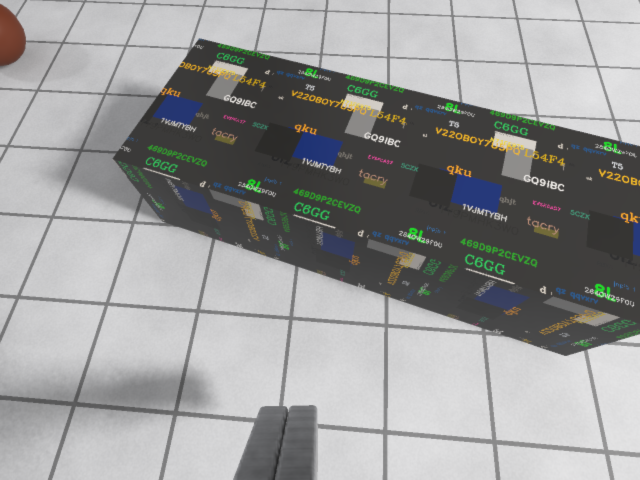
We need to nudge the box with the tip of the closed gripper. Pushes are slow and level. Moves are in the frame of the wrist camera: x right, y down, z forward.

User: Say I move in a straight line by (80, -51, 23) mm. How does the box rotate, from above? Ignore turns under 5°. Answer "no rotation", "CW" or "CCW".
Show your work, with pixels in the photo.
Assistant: The push goes from (289, 425) to (536, 237).
In the photo, it goes mostly right.
The center of mass is at (374, 190). Projected to the push's height, it's at (378, 175).
The push's line passes below the center of mass.
Pushing right, below the center of mass, turns it counterclockwise.
Answer: CCW

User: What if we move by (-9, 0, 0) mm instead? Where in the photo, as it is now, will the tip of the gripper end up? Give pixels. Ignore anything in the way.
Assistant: (255, 425)

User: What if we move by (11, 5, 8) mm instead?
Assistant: (328, 431)

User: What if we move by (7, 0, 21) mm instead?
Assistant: (315, 394)

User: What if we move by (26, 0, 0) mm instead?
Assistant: (386, 425)
